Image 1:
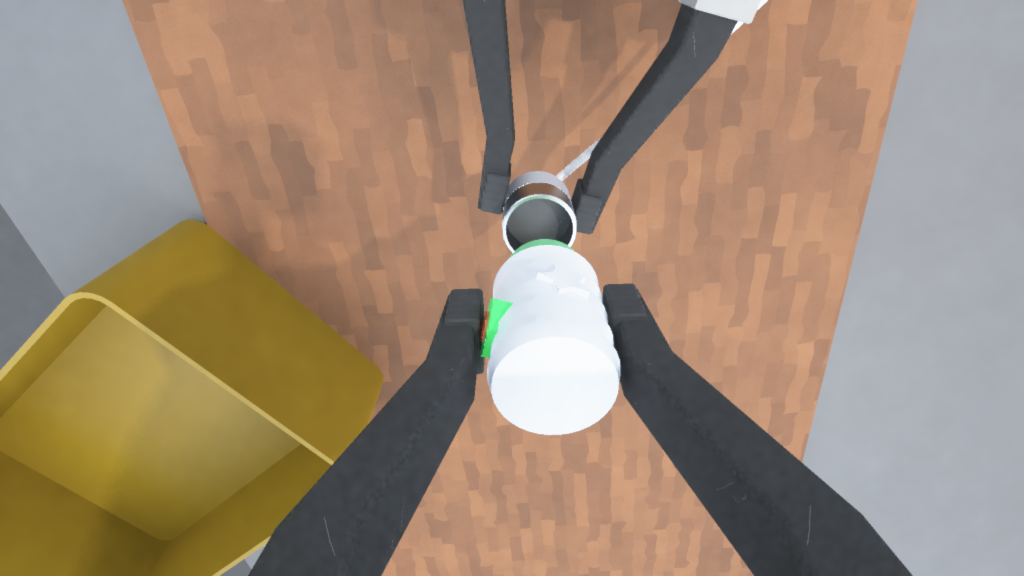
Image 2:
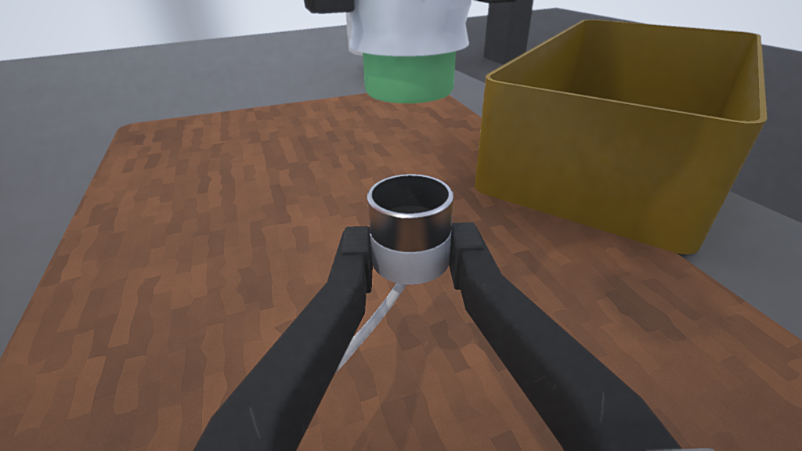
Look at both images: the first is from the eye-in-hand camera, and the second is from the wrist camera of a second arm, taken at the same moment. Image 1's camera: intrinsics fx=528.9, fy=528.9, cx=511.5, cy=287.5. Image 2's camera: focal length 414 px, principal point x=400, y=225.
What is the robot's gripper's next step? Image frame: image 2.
It's lined up and straight, so slide it straight in.
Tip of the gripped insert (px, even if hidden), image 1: x=543, y=272
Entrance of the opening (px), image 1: x=539, y=230
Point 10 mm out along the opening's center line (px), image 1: x=540, y=243
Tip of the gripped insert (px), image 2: x=409, y=90
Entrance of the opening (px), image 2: x=410, y=193
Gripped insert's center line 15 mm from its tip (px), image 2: x=408, y=24
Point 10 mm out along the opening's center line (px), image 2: x=409, y=161
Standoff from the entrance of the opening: 29.5 mm
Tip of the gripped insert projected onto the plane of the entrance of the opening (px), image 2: x=410, y=193
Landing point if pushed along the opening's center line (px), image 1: x=539, y=230
